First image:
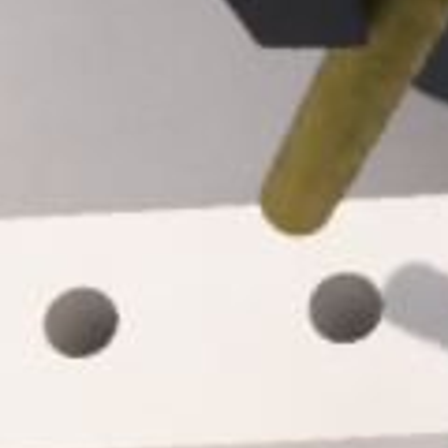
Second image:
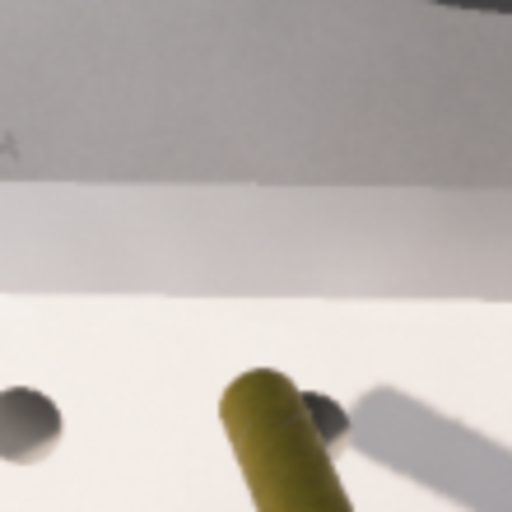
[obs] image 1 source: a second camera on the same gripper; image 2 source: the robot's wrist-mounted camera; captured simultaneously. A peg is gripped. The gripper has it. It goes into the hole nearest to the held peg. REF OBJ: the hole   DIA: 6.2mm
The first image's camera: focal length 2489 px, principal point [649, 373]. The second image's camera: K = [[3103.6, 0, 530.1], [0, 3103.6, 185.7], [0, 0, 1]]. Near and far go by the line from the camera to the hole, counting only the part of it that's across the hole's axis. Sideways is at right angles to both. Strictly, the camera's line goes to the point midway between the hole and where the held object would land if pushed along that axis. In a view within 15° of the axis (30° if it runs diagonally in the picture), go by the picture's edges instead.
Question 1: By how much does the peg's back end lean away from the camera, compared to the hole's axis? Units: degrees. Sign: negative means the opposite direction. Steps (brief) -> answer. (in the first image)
Leading end at [296, 201]
30 mm back along its center line: [360, 81]
If it were straight, that would be at [220, 32]
The difference has a component of 89.0 px toward the camera
At about 13.77 px/mm, that's 89.0 / 13.77 = 6.5 mm
Its back end leans asin(6.5 / 30) = 13° that way, so its leading end points away from the camera
Answer: -13
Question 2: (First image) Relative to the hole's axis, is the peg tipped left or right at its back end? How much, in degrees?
right, 14 degrees
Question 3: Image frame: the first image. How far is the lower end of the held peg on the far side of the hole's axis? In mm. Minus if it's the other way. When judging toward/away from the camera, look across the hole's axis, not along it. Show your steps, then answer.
The first image: leading end at [296, 201], hole at [345, 307]
The second image: leading end at [258, 403], hole at [309, 430]
Let g be the gap along the axis, d the offset away from the first image's camera, and s the offset to the right in the first image
s ≈ -0.2 mm
In the first image it looks 9.0 mm out along the axis: 0.36 g + 0.93 d = 9.0
In the second image it looks -0.6 mm out along the axis: 0.34 g - 0.7 d - 0.62 s = -0.6
Solving: g = 9.9 mm, d = 5.8 mm
Answer: 5.8
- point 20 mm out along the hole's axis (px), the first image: [305, 217]
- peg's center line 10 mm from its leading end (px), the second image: [284, 463]
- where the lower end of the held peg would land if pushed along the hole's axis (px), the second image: [276, 361]
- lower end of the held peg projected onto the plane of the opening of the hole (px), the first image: [316, 246]
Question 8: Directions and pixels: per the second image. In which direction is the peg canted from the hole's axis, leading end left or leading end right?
left
